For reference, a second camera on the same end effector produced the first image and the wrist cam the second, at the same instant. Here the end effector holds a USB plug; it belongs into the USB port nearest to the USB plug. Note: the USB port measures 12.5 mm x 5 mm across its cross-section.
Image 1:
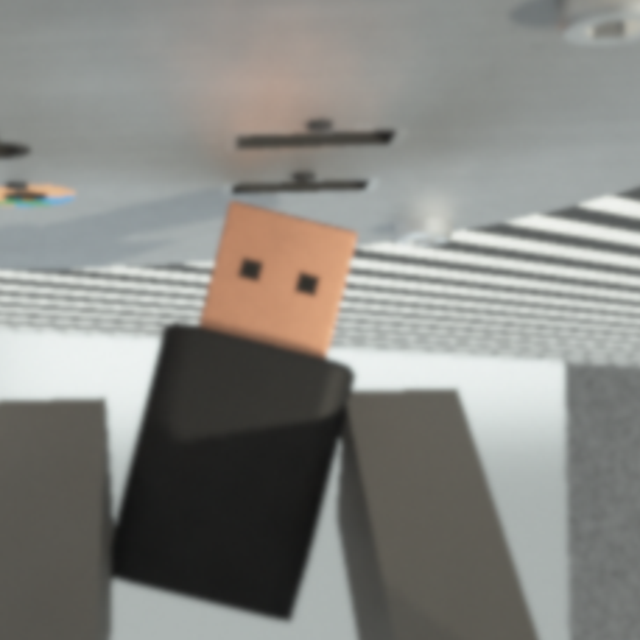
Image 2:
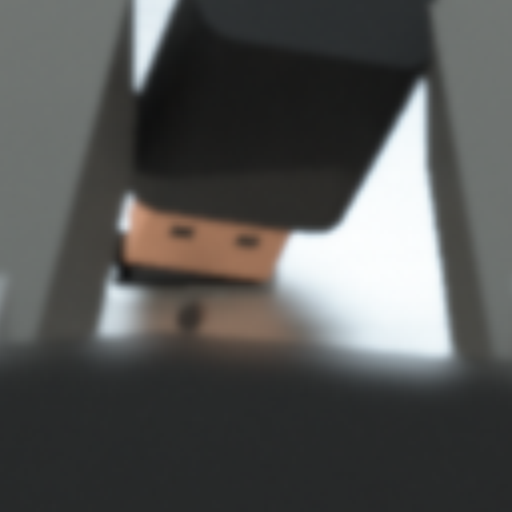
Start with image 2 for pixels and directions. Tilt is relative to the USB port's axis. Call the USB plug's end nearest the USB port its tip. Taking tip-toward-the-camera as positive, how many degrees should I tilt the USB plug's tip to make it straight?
1.9 degrees
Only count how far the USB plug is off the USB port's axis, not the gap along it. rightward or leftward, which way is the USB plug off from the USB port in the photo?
rightward
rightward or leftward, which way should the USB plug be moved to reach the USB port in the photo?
leftward
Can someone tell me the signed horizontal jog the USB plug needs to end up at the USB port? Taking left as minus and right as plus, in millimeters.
-0.8 mm
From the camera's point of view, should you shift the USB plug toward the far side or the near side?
The far side
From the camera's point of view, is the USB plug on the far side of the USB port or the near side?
The near side
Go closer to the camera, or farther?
Farther.
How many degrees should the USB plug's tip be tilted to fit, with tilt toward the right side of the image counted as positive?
15.6°
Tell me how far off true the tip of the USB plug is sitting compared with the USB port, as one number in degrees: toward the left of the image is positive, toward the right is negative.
15.6°
